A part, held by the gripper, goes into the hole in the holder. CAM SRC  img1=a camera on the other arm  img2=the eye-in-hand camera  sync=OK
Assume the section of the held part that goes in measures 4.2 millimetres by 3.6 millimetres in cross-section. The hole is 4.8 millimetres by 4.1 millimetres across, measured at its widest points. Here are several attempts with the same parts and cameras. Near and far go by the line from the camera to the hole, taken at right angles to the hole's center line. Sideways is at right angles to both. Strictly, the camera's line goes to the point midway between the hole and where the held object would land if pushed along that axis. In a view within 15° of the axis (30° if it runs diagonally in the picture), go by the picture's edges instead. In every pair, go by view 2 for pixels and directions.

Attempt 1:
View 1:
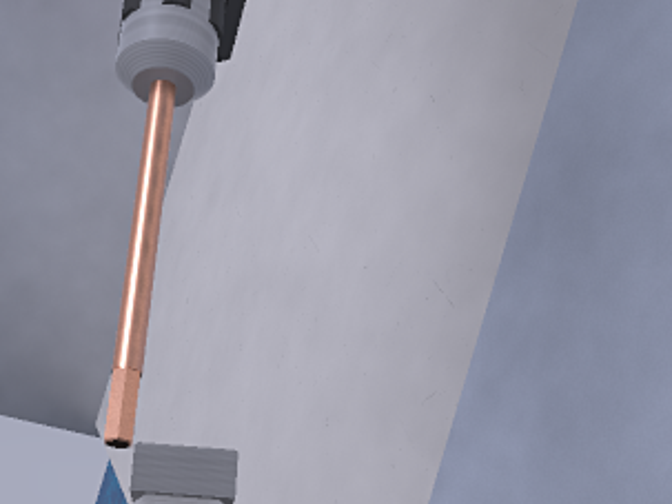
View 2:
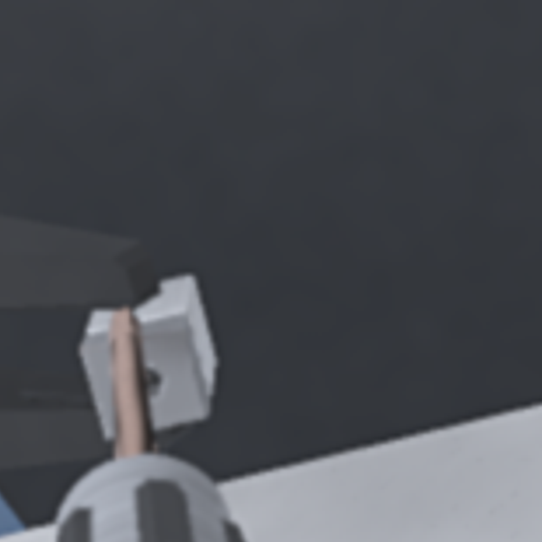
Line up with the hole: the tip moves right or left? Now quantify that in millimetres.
right, 4.5 mm
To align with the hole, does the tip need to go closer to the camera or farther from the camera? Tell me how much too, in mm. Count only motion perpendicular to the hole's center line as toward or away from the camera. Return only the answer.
farther, 7.7 mm
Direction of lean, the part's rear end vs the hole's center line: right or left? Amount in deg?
right, 7 deg

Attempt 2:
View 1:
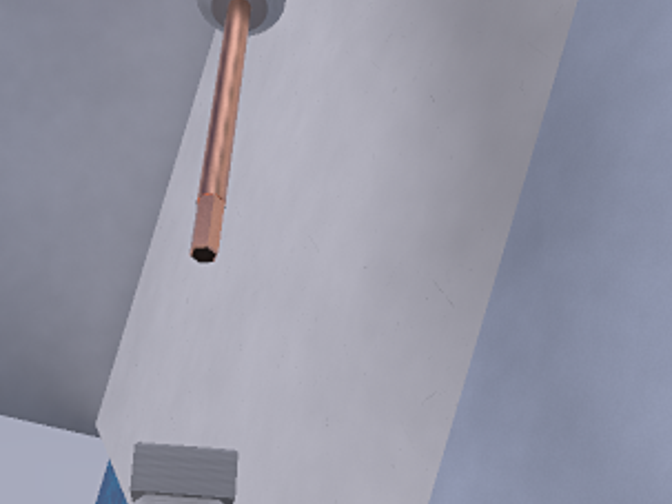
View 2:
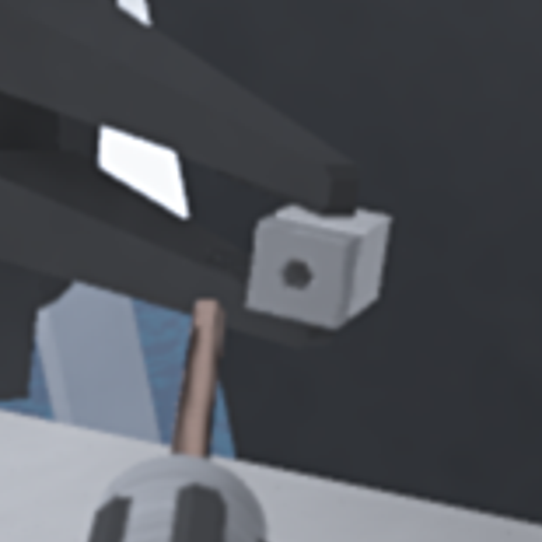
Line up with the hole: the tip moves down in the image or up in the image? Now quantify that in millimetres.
down, 1.7 mm
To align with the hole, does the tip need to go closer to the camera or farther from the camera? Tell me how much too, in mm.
closer, 2.2 mm
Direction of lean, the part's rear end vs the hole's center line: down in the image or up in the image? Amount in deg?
down, 15 deg

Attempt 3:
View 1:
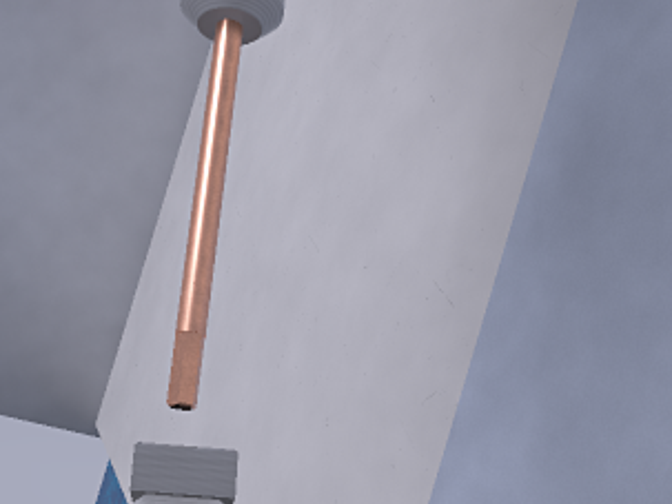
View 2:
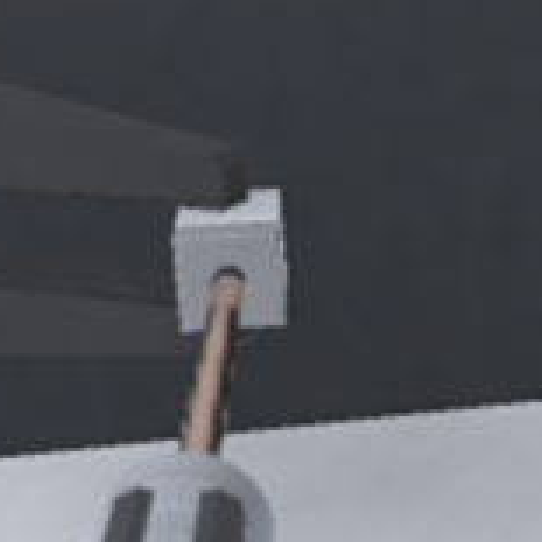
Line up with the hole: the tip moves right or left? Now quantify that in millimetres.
right, 0.1 mm
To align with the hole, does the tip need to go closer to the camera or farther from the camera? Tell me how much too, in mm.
farther, 1.1 mm
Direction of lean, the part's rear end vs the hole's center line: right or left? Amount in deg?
left, 1 deg
